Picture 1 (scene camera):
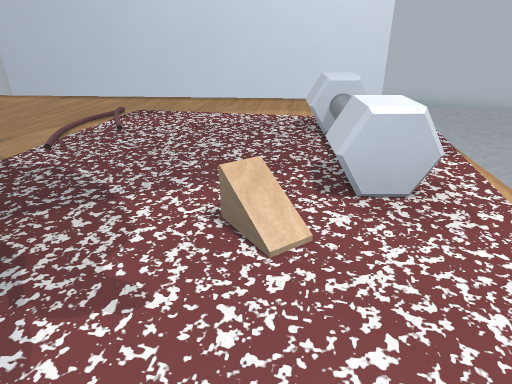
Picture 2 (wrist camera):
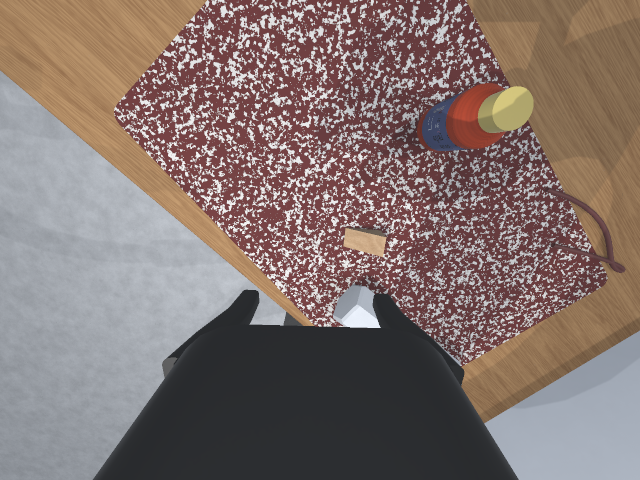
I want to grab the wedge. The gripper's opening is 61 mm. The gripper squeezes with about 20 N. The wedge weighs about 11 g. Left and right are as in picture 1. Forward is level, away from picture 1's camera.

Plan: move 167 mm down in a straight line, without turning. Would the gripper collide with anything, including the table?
No.
